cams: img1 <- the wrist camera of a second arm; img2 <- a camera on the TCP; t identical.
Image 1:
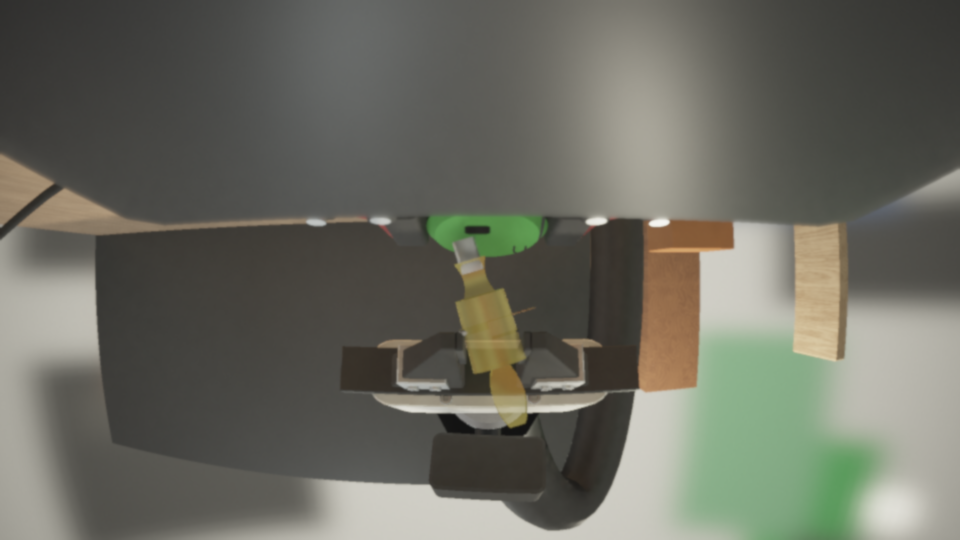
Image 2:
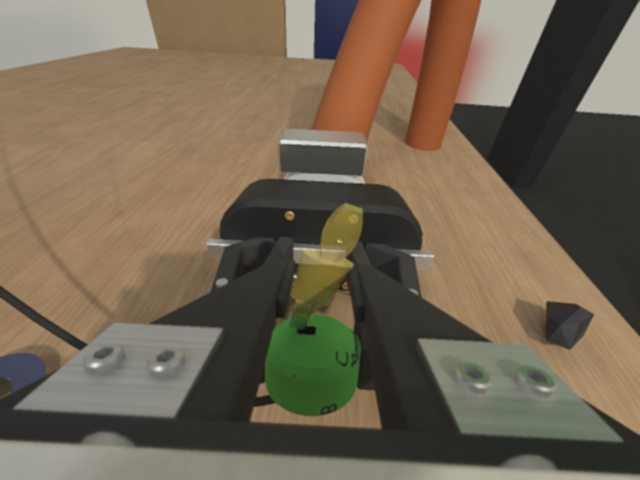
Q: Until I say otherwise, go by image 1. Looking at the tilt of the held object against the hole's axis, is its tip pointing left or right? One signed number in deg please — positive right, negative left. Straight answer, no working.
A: -17

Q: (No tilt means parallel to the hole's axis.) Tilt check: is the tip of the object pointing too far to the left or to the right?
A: left

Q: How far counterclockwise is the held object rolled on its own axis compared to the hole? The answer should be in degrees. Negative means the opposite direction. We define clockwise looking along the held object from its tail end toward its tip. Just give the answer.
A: 0

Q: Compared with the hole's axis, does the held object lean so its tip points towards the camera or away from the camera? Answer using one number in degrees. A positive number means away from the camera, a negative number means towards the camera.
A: -23

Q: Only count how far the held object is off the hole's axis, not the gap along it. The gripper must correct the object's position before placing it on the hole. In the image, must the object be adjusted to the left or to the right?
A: To the right

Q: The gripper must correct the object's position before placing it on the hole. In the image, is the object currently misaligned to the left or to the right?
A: To the left
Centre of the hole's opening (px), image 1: [477, 230]
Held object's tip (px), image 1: [463, 239]
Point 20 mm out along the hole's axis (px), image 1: [477, 304]
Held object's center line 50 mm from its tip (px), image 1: [515, 419]
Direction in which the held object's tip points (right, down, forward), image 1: [-0.28, -0.96, -0.03]
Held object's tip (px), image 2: [296, 323]
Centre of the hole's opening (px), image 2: [306, 330]
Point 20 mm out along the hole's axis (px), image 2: [308, 278]
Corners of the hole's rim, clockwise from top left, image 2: [297, 325], [316, 326], [315, 335], [296, 334]
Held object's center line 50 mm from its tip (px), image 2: [351, 213]
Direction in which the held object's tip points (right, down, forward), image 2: [-0.31, 0.70, 0.64]
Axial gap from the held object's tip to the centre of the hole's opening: 3 mm
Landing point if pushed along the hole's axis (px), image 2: [296, 329]
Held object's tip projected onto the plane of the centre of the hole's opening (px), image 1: [463, 230]
